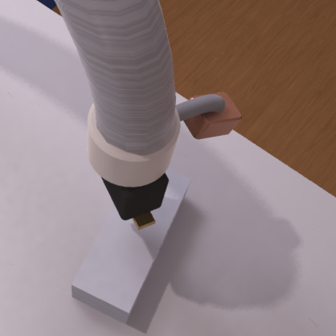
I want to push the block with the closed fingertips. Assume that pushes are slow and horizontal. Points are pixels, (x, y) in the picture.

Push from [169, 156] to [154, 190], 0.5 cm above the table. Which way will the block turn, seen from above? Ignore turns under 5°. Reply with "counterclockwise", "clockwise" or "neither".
neither
